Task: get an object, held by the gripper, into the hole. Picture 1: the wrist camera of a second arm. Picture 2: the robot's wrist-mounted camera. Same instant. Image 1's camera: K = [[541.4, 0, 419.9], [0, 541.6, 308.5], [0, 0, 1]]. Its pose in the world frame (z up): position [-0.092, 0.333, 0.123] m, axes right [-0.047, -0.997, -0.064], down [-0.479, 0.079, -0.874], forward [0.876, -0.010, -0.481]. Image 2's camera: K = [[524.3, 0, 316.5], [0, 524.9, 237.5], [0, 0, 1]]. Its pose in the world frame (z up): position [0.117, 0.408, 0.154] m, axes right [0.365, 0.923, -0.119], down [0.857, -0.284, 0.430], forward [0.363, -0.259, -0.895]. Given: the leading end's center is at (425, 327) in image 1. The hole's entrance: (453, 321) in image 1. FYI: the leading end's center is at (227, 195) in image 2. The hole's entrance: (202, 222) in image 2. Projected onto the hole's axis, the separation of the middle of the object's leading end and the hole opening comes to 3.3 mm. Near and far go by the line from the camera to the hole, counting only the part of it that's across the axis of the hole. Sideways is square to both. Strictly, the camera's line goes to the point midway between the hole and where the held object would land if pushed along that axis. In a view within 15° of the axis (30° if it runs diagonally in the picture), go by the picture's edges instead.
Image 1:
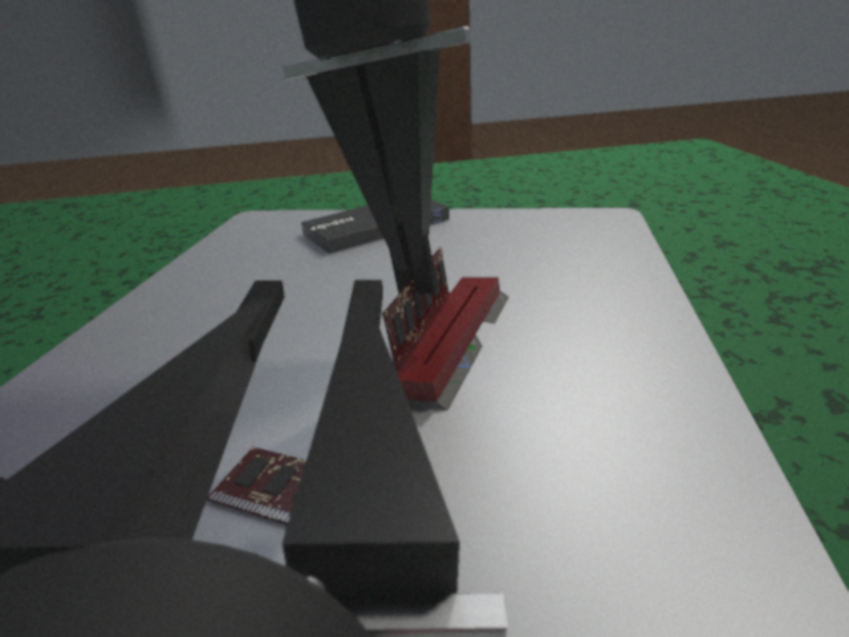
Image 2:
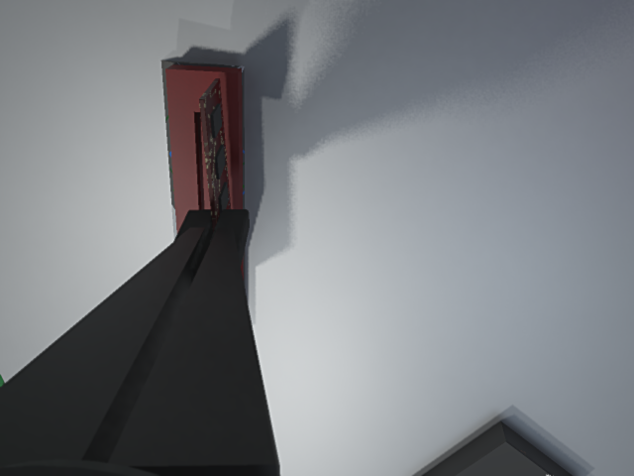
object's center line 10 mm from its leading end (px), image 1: (422, 311)
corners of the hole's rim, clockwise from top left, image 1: (473, 287), (477, 287), (427, 363), (423, 362)
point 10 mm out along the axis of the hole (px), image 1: (450, 305)
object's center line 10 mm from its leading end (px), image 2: (224, 206)
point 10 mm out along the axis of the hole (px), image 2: (197, 233)
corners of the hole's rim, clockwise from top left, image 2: (194, 115), (200, 115), (209, 312), (203, 312)
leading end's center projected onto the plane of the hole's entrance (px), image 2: (229, 192)
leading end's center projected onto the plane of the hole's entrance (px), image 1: (426, 332)

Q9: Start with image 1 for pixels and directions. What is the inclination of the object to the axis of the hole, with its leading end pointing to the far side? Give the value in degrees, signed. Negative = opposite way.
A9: -1.8

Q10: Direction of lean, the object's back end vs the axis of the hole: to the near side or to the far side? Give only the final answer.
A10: far side

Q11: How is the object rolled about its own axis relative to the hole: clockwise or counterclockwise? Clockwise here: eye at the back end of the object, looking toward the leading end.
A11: counterclockwise

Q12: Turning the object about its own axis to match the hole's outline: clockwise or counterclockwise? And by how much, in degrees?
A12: 3.2 degrees clockwise

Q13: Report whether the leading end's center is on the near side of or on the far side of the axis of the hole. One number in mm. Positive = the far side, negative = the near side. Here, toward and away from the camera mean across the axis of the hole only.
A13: -7.4

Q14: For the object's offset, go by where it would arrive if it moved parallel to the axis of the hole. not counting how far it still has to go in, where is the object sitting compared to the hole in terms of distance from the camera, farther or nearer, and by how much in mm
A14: nearer, 7.4 mm

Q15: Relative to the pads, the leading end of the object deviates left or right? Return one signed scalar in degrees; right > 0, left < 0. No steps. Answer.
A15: 0.0

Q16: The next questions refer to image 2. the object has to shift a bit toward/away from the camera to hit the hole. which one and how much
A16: away, 16.7 mm
